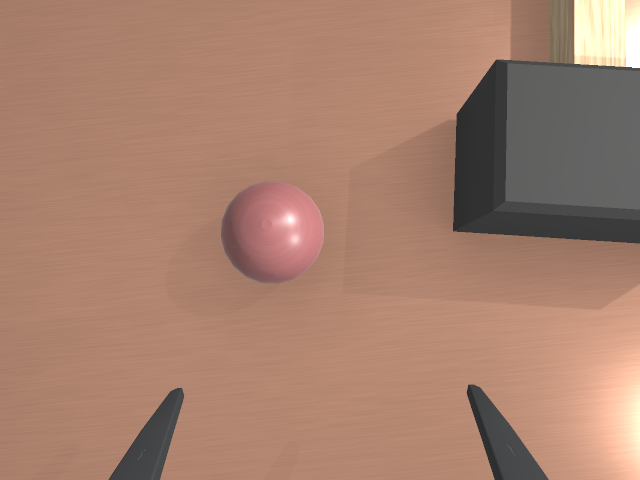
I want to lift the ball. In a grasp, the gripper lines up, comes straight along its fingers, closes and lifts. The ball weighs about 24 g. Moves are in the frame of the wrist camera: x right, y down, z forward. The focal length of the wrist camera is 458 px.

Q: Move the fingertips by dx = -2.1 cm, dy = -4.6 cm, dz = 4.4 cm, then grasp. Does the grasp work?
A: Yes.
